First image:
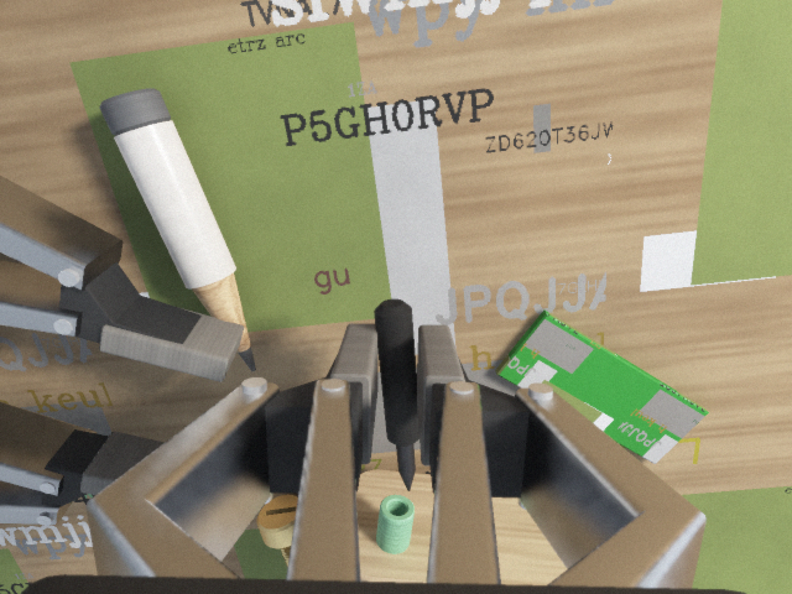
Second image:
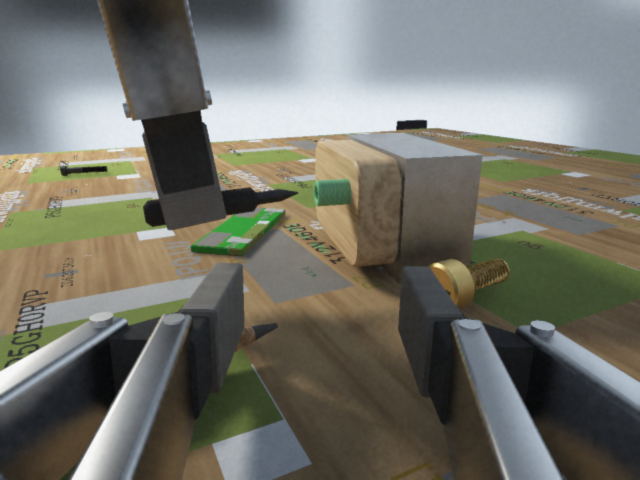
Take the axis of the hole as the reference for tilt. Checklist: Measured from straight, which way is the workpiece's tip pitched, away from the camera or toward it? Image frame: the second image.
The tip is pitched 10° away from the camera.
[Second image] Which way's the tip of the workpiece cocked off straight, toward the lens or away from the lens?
Away
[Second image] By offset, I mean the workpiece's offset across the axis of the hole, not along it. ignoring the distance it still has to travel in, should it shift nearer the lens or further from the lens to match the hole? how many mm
nearer the lens, 2.6 mm
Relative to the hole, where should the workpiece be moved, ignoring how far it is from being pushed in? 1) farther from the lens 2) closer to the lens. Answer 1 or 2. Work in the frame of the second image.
2
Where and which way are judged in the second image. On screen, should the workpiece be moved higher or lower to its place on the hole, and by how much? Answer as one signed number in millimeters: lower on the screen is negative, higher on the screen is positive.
-0.8 mm
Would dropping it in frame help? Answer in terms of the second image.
Yes
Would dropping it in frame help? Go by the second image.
Yes
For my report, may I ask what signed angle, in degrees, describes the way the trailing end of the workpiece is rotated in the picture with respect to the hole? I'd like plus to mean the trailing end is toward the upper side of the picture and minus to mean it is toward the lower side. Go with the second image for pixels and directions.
-4°
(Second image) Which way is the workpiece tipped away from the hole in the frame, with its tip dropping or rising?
rising
